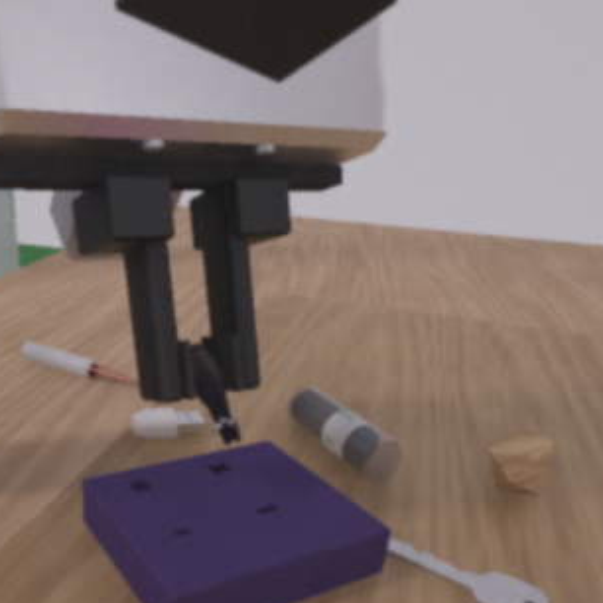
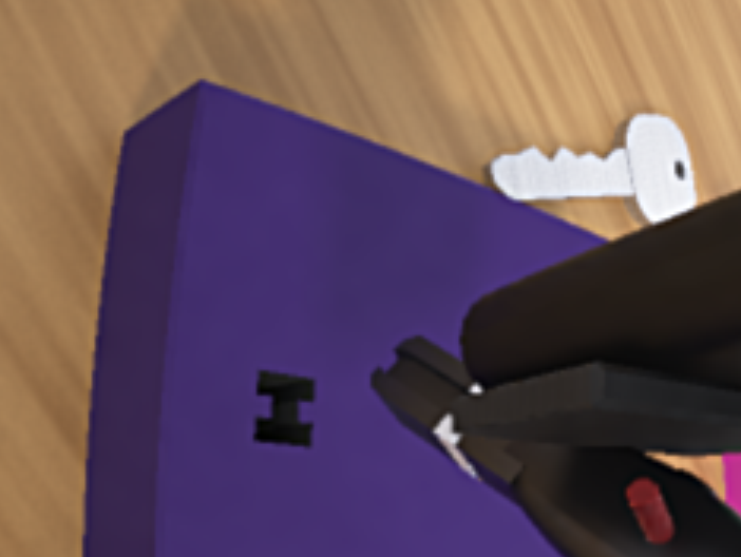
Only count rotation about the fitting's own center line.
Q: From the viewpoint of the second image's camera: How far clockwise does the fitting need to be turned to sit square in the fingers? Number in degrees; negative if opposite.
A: -26
